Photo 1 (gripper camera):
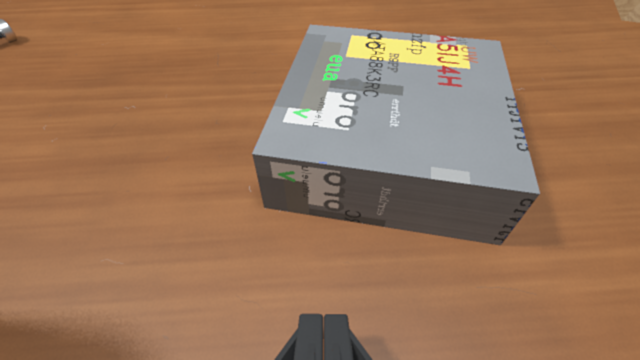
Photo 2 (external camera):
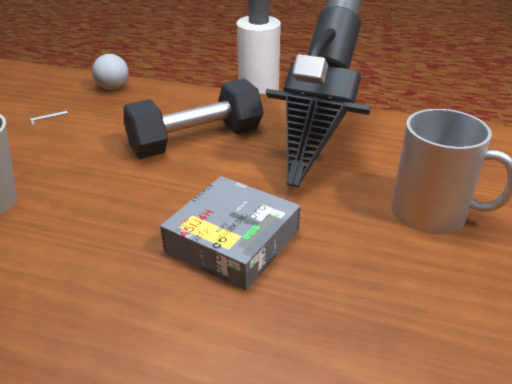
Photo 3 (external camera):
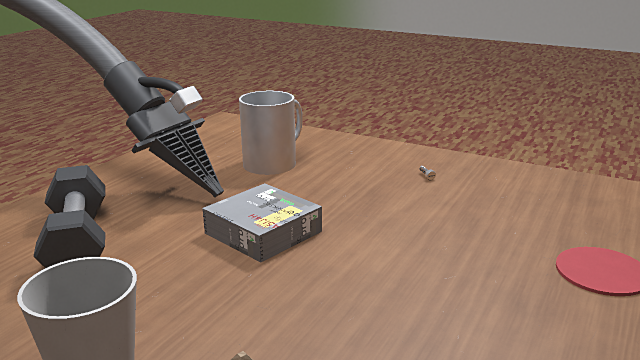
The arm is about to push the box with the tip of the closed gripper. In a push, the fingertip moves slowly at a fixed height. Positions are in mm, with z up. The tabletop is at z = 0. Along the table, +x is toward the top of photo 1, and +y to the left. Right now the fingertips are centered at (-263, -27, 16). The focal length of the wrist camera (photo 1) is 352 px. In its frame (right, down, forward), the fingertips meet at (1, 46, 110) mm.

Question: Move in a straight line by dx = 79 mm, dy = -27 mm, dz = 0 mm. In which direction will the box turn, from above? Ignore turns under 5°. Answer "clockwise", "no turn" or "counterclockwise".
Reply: no turn
